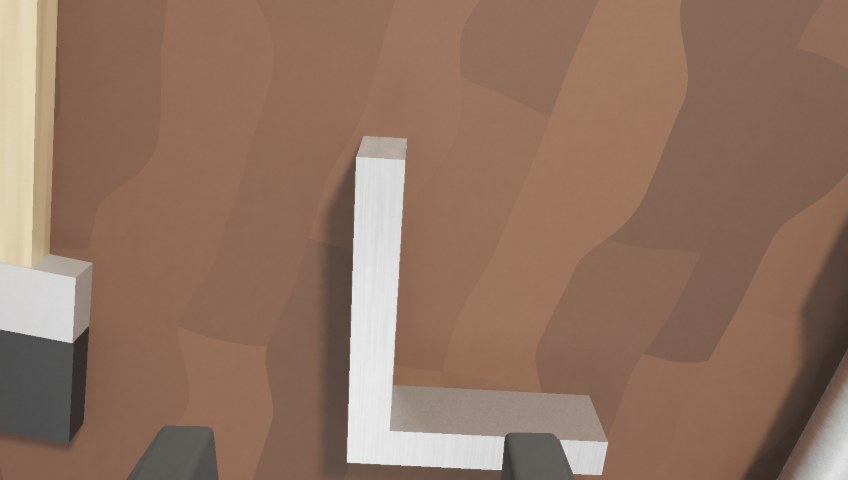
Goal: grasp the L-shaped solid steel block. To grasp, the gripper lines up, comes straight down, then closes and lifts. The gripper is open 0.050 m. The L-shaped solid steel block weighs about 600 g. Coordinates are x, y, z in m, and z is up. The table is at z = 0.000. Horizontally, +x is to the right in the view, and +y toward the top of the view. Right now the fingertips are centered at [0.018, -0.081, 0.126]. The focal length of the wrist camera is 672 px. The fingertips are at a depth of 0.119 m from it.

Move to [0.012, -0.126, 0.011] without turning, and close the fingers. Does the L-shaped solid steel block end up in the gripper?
Yes

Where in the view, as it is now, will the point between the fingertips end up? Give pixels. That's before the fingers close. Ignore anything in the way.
[372, 350]
